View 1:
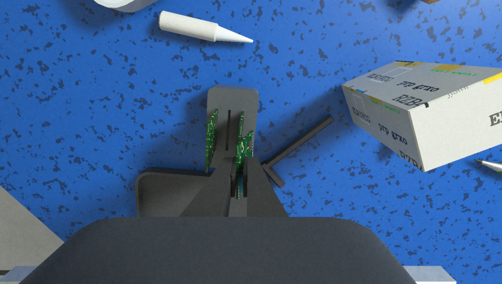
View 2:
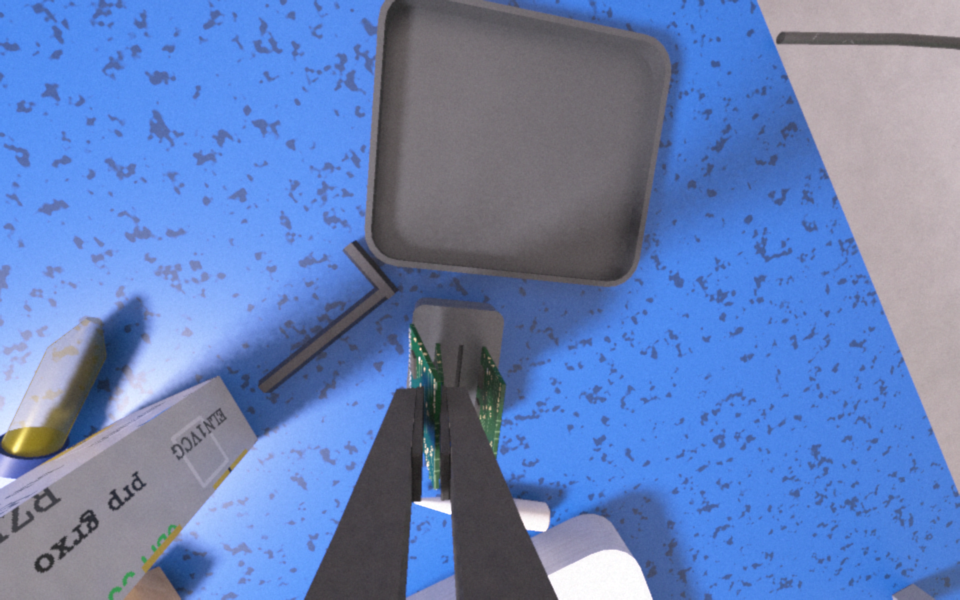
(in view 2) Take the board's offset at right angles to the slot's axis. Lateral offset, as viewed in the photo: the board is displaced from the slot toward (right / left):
Left
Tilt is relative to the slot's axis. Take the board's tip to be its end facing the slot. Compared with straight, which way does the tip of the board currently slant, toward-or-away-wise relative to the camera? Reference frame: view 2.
Toward the camera
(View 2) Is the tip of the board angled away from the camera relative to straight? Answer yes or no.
no
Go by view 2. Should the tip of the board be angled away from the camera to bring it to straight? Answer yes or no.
yes
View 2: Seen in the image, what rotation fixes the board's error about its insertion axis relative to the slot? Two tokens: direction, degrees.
clockwise 5
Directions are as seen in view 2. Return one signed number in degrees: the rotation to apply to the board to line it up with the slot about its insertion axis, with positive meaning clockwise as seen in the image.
5
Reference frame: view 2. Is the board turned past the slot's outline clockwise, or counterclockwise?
counterclockwise
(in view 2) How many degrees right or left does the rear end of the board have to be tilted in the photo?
10° left.
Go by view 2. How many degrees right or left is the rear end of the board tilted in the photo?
10° right.
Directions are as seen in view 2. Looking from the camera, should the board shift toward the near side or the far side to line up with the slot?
Far side
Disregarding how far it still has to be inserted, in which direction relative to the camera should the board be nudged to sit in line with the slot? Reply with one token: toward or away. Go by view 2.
away
